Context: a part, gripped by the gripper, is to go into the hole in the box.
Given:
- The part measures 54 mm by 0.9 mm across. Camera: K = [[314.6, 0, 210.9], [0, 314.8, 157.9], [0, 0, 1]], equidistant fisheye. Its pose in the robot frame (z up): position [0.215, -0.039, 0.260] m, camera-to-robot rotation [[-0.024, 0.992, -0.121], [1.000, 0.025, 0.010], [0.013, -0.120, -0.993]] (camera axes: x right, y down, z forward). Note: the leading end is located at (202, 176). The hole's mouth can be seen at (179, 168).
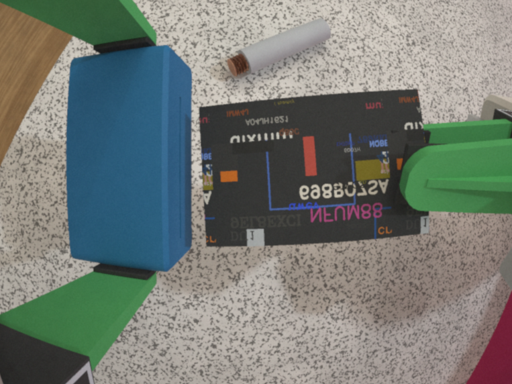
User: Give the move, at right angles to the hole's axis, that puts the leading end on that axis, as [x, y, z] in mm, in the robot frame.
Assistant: [-3.1, -0.4, 1.9]
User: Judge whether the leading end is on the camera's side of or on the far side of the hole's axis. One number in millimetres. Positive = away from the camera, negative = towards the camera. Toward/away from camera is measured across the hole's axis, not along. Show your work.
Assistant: Leading end at (202, 176), hole at (179, 168)
Gap along the axis ≈ 8.5 mm
Pushed straight in, it lands at (181, 176)
Its miss has a component of 1.3 px away from the camera
Scale that way ≈ 0.75 px/mm
Offset = 1.3 / 0.75 = 1.7 mm
So: +1.7
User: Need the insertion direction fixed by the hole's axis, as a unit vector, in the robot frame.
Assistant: [0.00, -0.98, -0.21]
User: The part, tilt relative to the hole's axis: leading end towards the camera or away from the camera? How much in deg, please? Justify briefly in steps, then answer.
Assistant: If it were straight, the part would be seen about 77° from end-on
It's seen about 73° from end-on
Its rear end leans 77 - 73 = 4° towards the camera, so its leading end points away from the camera
So: away, 4°
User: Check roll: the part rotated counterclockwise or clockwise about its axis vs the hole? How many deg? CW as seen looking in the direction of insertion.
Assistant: clockwise, 3°
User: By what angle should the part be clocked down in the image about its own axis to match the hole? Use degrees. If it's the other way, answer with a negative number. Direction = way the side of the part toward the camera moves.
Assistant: +3
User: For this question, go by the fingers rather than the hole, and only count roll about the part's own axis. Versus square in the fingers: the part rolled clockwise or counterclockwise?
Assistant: clockwise
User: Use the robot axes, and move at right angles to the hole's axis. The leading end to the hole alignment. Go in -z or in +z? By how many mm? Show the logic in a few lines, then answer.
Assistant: Move down in the image ≈ -3.2 mm, along [1.00, 0.02, -0.08]
Move away from the camera ≈ -1.7 mm, along [-0.08, 0.21, -0.98]
z: -3.2 × -0.08 + -1.7 × -0.98 = 1.9 mm
So: +z, 1.9 mm
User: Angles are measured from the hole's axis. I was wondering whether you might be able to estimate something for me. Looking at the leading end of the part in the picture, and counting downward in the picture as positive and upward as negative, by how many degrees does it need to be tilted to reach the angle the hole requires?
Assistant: -4°
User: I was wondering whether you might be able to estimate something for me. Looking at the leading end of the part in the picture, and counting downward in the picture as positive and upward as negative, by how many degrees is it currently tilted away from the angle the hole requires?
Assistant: +4°
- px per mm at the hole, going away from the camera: 0.8
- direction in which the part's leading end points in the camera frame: [-0.96, 0.07, 0.26]
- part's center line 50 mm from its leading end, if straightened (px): (334, 177)
